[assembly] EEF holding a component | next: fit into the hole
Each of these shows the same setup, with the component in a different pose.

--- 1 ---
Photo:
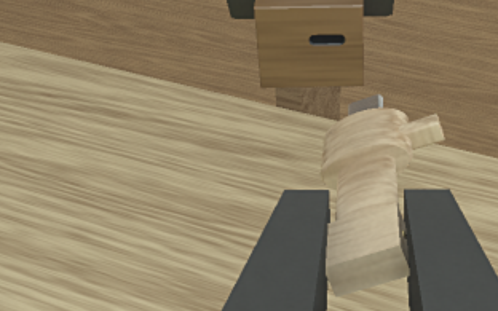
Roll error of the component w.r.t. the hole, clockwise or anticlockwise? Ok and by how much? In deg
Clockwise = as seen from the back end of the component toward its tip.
anticlockwise, 19°
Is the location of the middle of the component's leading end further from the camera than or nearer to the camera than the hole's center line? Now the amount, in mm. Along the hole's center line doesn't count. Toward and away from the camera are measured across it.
further, 4 mm
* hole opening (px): (327, 39)
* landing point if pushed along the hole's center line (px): (363, 55)
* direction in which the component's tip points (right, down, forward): [0.02, -0.36, 0.93]
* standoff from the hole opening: 18 mm

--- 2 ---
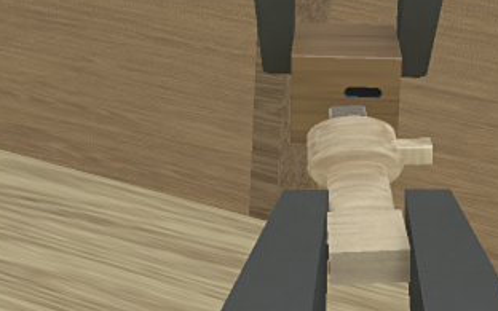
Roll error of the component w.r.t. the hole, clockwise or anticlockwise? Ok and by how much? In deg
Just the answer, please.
anticlockwise, 3°
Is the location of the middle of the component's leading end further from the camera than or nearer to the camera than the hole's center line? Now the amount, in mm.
nearer, 1 mm
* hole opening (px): (363, 93)
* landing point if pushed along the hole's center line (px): (346, 90)
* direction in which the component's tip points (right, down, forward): [-0.04, -0.33, 0.94]
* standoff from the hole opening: 10 mm

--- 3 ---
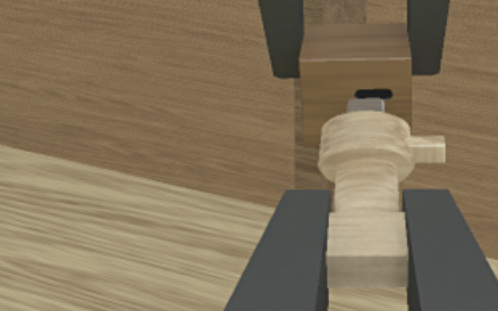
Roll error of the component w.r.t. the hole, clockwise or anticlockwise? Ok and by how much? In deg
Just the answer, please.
clockwise, 1°
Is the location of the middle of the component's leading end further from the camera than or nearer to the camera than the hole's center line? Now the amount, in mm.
nearer, 2 mm
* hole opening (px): (373, 94)
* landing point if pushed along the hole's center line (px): (365, 86)
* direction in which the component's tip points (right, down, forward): [0.02, -0.36, 0.93]
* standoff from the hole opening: 8 mm

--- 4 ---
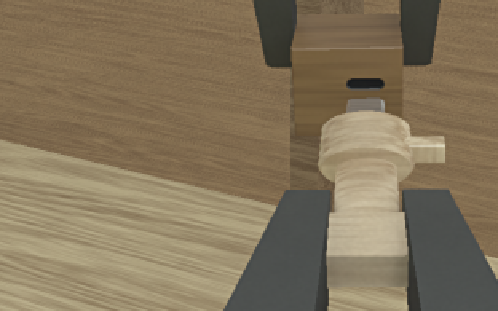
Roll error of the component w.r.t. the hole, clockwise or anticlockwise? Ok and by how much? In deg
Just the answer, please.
0°
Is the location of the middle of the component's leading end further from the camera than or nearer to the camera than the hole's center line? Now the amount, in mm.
0 mm
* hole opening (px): (365, 84)
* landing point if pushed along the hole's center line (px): (365, 84)
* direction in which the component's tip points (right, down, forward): [0.02, -0.36, 0.93]
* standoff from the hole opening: 9 mm

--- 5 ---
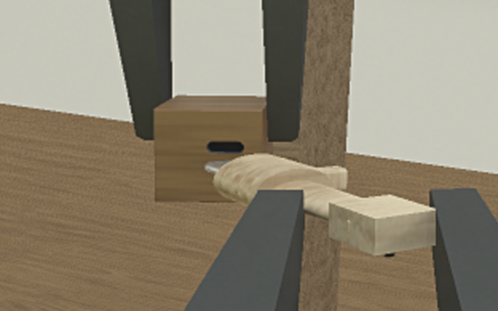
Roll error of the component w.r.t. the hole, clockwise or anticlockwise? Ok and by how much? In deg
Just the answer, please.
clockwise, 1°
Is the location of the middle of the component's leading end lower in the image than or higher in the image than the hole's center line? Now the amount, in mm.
0 mm
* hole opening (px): (225, 147)
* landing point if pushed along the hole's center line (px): (233, 149)
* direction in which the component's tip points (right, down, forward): [-0.55, -0.07, 0.83]
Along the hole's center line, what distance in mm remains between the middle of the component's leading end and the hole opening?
Unclear when looking along the axis: roughly 1 to 19 mm. A side view would help.

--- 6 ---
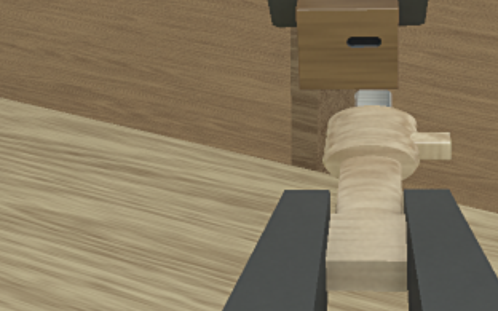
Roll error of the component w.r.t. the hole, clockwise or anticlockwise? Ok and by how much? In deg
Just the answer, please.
0°
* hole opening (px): (364, 42)
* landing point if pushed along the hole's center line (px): (371, 41)
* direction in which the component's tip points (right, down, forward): [0.05, -0.40, 0.91]
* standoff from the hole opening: 26 mm

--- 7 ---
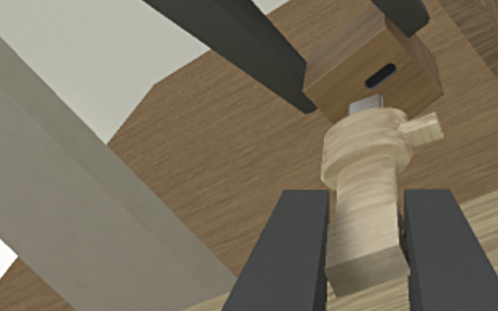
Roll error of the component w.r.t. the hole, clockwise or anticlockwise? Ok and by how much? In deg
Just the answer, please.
clockwise, 19°
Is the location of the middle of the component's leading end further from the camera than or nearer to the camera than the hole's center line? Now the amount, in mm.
0 mm
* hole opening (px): (380, 76)
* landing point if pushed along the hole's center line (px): (365, 76)
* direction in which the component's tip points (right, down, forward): [0.02, -0.36, 0.93]
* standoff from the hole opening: 13 mm

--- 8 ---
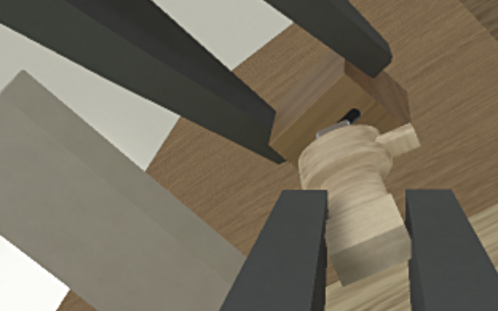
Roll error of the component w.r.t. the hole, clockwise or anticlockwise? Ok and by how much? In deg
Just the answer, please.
clockwise, 24°
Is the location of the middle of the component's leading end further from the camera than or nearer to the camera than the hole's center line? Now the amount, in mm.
nearer, 2 mm
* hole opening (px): (345, 122)
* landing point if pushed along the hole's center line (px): (334, 114)
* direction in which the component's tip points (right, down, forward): [-0.10, -0.23, 0.97]
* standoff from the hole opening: 7 mm
